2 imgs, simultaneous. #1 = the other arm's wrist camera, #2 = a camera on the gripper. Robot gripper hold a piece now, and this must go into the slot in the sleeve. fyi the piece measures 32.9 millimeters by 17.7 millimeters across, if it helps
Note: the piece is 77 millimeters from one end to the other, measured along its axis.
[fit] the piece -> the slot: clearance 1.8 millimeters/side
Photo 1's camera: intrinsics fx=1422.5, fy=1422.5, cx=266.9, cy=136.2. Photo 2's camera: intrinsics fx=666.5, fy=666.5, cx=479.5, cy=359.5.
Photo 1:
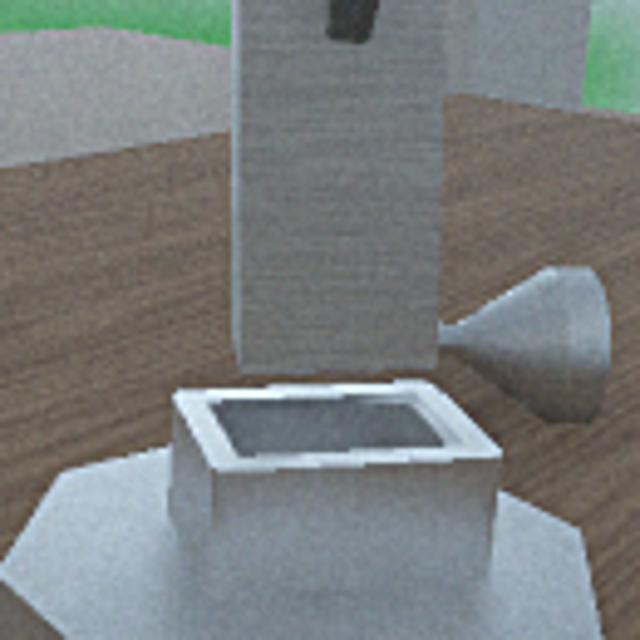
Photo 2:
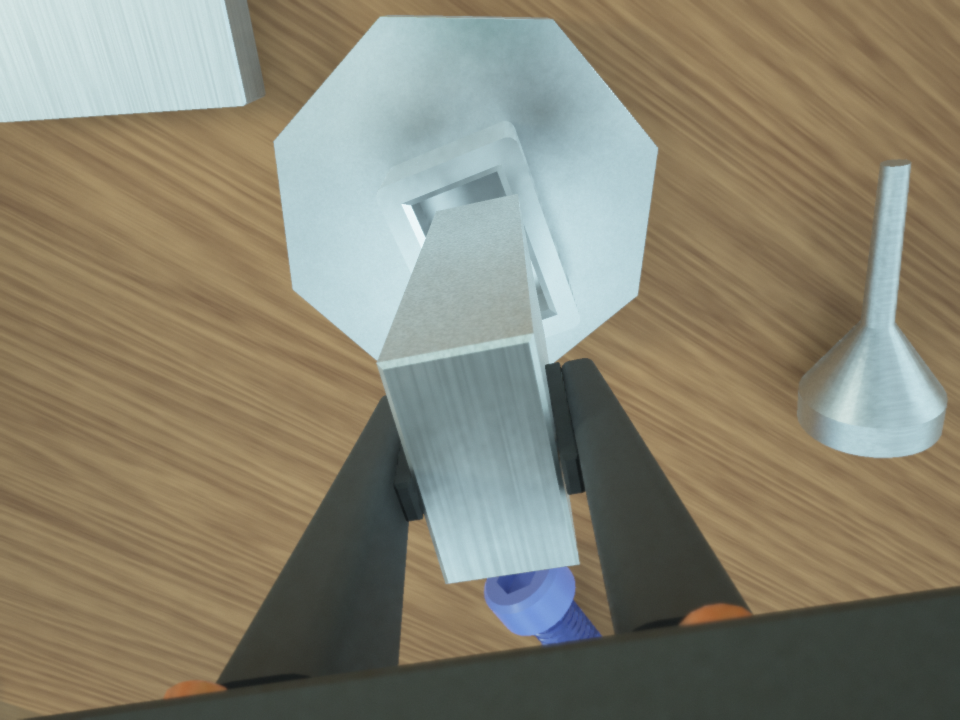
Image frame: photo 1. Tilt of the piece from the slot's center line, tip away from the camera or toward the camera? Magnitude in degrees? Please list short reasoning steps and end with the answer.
If it were straight, the piece would be seen about 71° from end-on
It's seen about 70° from end-on
Its tail end leans 71 - 70 = 1° toward the camera, so its tip points away from the camera
Answer: 1° away
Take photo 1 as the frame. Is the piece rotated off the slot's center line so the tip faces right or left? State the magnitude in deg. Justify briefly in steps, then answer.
Tip at (331, 354)
50 mm back along its center line: (334, 66)
If it were straight, that would be at (352, 66)
The difference has a component of 18.3 px left
At about 6.08 px/mm, that's 18.3 / 6.08 = 3.0 mm
Its tail end leans asin(3.0 / 50) = 3° that way, so its tip points right
Answer: 3° right
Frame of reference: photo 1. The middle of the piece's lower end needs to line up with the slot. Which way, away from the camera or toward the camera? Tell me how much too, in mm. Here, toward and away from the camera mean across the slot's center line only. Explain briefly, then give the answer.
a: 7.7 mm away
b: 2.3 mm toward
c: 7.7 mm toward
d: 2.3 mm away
Photo 1: tip at (331, 354), slot at (332, 422)
Photo 2: tip at (492, 274), slot at (482, 261)
Let g be the gap along the axis, d the offset away from photo 1's camera, and s the offset to the right in photo 1
s ≈ -1.1 mm
In photo 1 it looks 11.3 mm out along the axis: 0.93 g + 0.37 d = 11.3
In photo 2 it looks 2.2 mm across the axis (right is positive): 1.0 d + 0.05 s = 2.2
Solving: g = 11.3 mm, d = 2.3 mm
Answer: b
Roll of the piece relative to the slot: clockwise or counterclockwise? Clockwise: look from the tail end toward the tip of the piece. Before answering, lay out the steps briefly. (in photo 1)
Across its tip, its midline runs from (239, 358) to (422, 351)
Matched to the slot, that would run from (242, 363) to (417, 346)
So it's rolled about 9° clockwise
Answer: clockwise
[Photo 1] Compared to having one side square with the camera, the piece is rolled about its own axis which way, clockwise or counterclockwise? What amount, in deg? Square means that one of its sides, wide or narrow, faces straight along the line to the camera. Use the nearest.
9° counterclockwise
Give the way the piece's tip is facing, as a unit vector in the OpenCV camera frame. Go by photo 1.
[0.00, 0.98, 0.20]
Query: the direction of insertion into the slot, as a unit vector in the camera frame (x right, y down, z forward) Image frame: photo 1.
[-0.06, 0.98, 0.18]
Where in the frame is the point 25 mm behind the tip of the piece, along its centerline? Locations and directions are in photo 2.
(491, 315)
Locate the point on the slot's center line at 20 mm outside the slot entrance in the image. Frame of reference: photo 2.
(482, 294)
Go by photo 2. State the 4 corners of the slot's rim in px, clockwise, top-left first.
(410, 207), (497, 172), (549, 311), (469, 339)
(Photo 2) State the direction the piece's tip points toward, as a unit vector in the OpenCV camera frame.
[0.03, -0.43, 0.90]
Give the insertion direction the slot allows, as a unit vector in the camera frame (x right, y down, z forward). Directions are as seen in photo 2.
[0.01, -0.48, 0.88]
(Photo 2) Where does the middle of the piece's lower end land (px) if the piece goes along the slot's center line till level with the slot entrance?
(492, 256)
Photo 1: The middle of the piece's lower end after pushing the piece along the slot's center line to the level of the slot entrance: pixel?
(326, 417)
